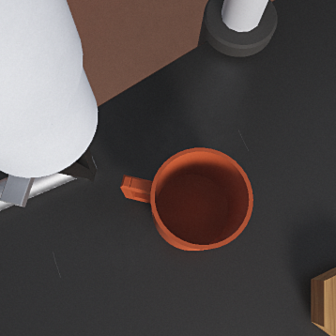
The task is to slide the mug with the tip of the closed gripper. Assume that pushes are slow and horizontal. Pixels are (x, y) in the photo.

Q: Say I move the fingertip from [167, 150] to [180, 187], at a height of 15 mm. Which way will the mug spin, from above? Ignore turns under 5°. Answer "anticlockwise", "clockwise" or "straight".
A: straight
